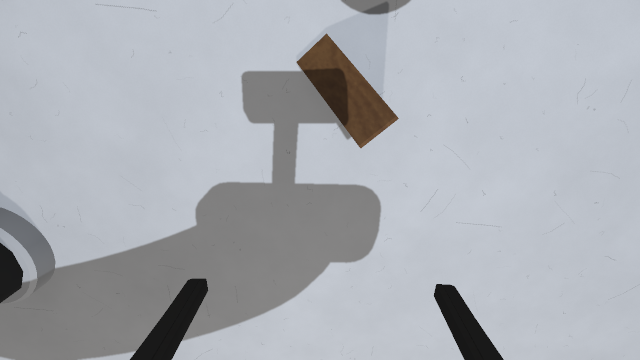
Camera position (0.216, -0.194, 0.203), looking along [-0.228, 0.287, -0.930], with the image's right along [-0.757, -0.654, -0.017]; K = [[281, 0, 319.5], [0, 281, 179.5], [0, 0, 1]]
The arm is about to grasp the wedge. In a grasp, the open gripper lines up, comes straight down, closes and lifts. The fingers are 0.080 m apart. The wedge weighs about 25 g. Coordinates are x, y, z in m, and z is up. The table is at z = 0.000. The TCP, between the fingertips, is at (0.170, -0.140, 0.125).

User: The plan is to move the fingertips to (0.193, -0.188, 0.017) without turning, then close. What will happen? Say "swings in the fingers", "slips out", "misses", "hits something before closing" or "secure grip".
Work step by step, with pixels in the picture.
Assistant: Open fingertips: (282, 100) and (407, 102)
Their height above the table: 0.017 m
Way in: clear.
The fingers overlap it by 0.029 m from their tips.
Width at the pads: 0.036 m
Once gripped, the pads press on it about 20° from head-on.
Weight: about 25 g
Center of mass: (350, 98), 0.007 m horizontally from the middle of where it's gripped
The pads can hold that.
Answer: secure grip

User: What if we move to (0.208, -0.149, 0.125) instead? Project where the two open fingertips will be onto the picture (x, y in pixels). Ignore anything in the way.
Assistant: (121, 203) and (376, 208)

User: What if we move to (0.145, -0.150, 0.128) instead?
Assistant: (278, 309) and (505, 315)

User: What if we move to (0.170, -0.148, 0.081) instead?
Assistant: (251, 210) and (415, 214)

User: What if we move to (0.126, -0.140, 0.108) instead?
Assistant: (306, 309) and (487, 314)

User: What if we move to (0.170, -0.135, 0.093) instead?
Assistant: (228, 242) and (401, 246)

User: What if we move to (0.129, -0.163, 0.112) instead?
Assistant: (337, 280) and (535, 284)

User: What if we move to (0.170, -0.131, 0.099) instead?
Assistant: (219, 254) and (398, 258)
